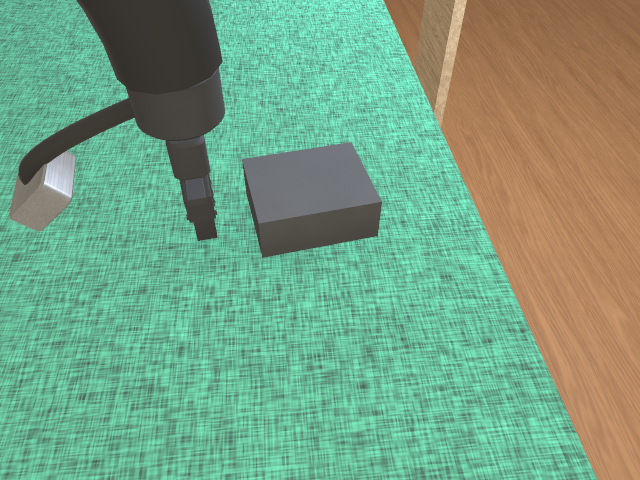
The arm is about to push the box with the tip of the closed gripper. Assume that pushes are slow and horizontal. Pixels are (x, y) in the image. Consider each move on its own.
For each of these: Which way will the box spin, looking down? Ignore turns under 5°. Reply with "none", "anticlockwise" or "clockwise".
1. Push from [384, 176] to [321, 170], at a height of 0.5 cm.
anticlockwise
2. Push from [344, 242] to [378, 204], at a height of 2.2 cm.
anticlockwise
